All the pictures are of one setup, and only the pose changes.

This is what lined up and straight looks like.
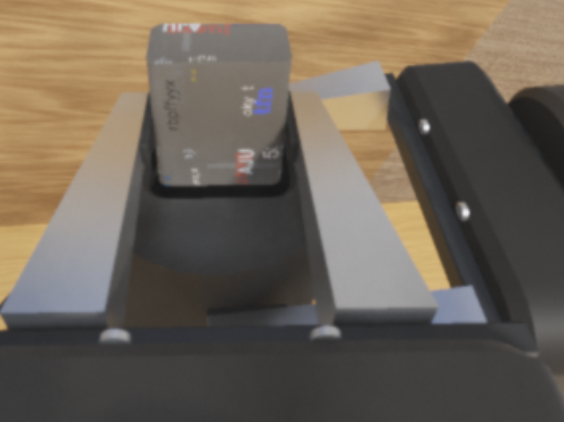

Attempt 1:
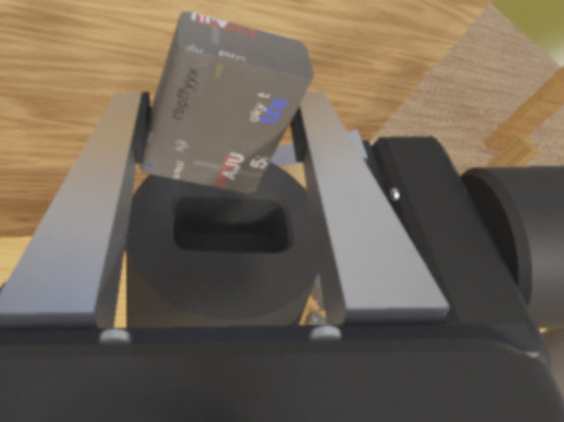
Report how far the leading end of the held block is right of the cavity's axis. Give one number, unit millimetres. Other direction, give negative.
-13.5
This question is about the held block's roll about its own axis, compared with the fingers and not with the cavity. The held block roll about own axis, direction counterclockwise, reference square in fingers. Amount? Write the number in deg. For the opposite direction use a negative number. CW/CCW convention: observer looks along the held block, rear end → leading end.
0
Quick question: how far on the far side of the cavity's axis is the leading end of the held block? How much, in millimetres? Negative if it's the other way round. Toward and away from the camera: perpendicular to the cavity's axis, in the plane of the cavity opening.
-12.4
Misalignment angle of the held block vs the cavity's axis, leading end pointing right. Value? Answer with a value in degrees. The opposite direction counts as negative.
-11

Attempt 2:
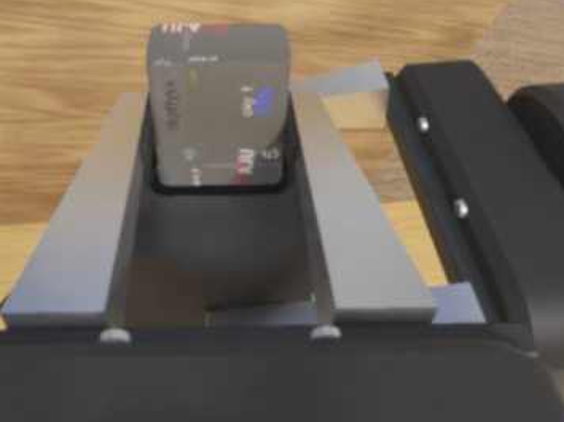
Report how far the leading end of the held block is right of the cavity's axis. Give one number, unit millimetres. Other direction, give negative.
0.2
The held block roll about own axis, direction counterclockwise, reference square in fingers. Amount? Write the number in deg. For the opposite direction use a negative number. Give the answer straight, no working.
0
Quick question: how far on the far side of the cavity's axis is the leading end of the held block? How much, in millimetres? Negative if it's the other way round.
-1.0
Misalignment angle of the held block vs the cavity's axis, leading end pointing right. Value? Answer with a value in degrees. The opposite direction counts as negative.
0

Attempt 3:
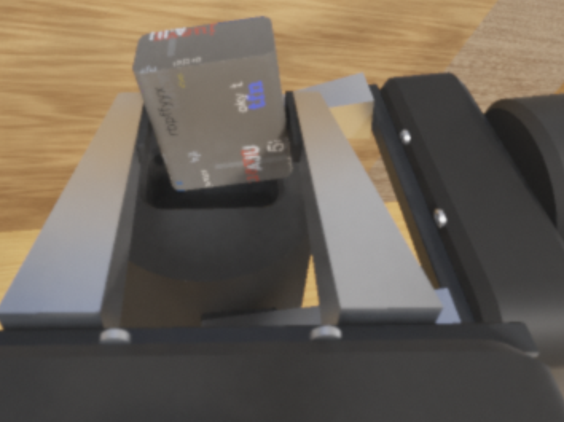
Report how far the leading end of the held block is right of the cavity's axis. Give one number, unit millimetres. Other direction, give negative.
6.1
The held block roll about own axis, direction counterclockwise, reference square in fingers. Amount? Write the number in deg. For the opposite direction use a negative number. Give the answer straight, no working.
0
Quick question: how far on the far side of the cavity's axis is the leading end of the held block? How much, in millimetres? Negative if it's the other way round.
-4.0
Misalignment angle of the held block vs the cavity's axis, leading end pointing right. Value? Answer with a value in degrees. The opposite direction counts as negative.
10

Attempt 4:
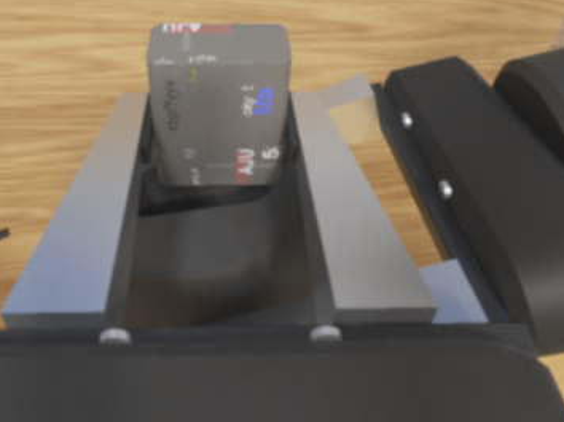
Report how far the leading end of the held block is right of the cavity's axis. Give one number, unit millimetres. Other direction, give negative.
7.2
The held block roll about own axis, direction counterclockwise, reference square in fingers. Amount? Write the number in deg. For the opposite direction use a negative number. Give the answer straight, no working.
0
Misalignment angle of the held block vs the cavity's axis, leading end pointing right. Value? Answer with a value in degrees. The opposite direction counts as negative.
-8

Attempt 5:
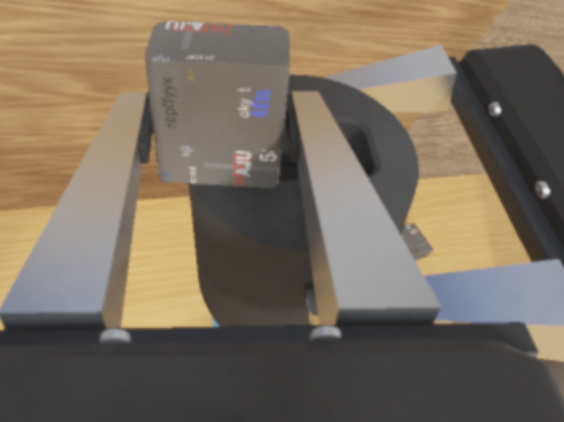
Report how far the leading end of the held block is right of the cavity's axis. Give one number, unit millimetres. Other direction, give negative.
-26.3
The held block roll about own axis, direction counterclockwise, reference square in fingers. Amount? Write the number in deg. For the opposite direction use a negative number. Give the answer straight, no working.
-5
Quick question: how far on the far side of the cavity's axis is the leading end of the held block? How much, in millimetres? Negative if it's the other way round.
-11.1
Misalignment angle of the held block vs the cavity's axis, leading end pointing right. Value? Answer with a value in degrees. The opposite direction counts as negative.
-1

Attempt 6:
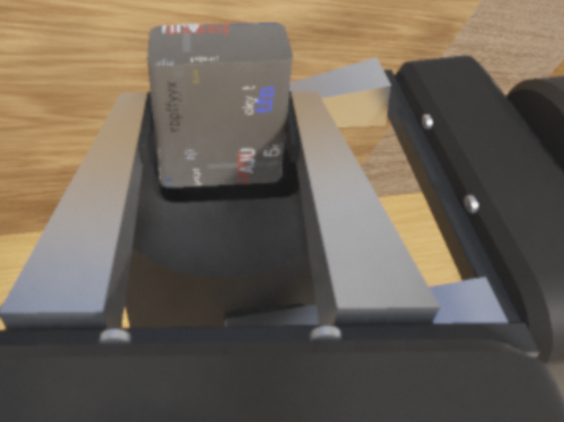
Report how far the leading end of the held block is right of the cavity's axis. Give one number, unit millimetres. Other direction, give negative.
-2.7
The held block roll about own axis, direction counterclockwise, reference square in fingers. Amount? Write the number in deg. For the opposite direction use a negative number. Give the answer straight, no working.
3
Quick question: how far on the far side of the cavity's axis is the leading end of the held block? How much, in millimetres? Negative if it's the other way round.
0.7
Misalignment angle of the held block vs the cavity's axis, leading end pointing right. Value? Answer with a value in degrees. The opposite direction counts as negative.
0
